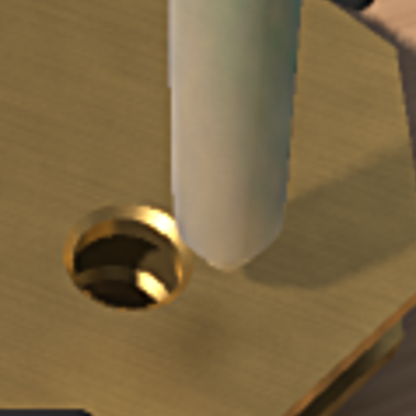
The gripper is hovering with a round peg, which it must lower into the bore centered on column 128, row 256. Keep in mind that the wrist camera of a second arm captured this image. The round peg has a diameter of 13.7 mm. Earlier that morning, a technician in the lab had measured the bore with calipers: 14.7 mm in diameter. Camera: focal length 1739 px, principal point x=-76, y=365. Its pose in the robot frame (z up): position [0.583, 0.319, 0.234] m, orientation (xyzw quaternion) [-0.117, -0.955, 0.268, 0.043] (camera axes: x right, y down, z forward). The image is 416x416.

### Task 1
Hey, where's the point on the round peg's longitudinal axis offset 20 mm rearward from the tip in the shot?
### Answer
x=230, y=156
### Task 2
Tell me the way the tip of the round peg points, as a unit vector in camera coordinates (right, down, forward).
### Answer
[0.13, 0.50, 0.86]
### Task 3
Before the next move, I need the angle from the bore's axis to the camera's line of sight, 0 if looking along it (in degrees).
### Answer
36
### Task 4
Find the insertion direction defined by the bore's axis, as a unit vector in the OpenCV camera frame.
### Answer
[-0.02, 0.52, 0.85]
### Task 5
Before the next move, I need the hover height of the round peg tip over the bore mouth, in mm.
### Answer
8.2
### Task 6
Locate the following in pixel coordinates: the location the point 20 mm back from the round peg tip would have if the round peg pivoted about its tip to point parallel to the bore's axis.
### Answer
x=255, y=152
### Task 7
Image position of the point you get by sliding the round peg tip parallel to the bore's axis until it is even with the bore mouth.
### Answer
x=216, y=286
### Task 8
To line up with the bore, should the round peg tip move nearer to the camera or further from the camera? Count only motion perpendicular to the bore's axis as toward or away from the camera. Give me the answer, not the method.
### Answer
further
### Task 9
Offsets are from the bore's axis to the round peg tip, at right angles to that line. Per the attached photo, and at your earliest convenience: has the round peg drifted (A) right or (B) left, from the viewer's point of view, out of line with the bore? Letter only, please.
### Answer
A
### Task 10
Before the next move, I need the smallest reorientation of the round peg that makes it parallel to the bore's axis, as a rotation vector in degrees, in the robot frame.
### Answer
[-1, -9, 0]
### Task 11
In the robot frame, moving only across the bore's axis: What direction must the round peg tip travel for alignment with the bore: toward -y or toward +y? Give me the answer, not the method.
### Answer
-y
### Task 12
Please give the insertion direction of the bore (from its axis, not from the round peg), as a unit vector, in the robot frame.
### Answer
[0.00, 0.00, -1.00]
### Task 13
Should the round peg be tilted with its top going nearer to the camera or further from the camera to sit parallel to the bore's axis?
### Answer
further
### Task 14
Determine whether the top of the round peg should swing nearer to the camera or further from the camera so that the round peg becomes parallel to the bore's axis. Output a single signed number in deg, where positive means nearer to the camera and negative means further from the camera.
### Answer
-4
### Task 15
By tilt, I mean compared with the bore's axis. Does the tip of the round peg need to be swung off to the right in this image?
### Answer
No.
